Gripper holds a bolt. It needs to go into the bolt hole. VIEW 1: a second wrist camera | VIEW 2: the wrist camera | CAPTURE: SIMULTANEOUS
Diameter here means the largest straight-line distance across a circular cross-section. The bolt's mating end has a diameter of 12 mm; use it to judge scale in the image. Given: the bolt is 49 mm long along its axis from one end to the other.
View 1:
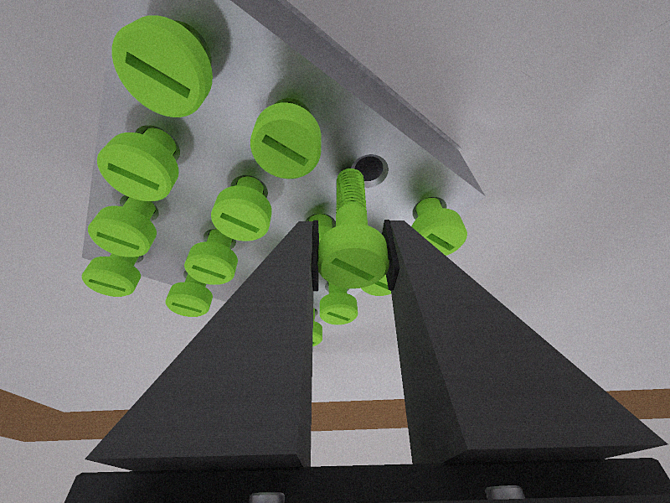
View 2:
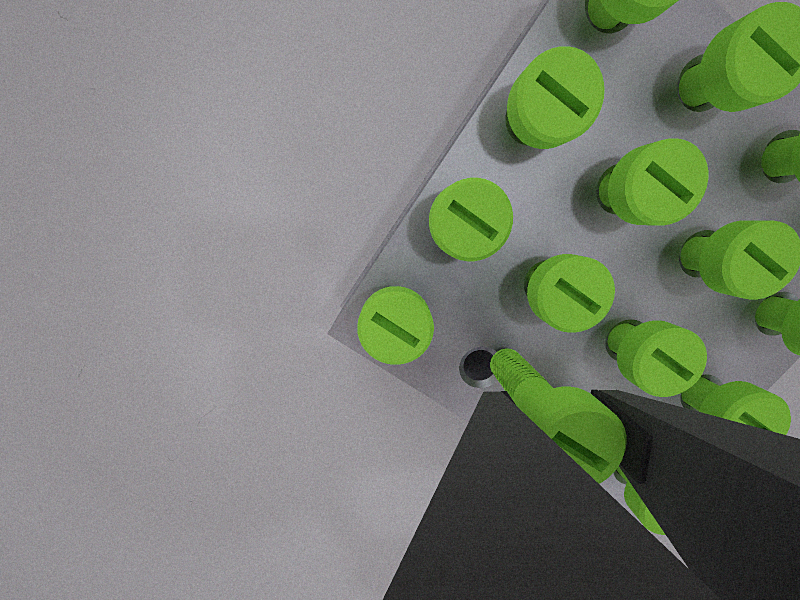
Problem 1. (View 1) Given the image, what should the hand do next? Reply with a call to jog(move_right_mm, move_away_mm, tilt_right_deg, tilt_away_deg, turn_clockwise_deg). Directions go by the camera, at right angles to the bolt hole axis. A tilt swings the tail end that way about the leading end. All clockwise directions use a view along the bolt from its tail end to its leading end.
jog(8.5, -1.0, 2, 1, 0)
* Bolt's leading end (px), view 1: [350, 179]
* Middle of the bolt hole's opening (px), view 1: [369, 171]
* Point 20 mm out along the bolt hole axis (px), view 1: [374, 201]
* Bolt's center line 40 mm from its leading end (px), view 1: [352, 248]
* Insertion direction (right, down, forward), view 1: [-0.02, -0.74, 0.67]
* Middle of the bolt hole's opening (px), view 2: [481, 367]
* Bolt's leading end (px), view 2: [505, 363]
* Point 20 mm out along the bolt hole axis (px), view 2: [496, 393]
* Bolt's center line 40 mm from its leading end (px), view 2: [560, 427]
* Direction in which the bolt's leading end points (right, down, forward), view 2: [-0.05, -0.23, 0.97]
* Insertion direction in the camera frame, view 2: [-0.01, -0.23, 0.97]
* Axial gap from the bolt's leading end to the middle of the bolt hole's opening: 2 mm
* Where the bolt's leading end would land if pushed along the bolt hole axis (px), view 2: [503, 360]
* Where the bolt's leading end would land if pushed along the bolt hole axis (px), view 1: [349, 176]
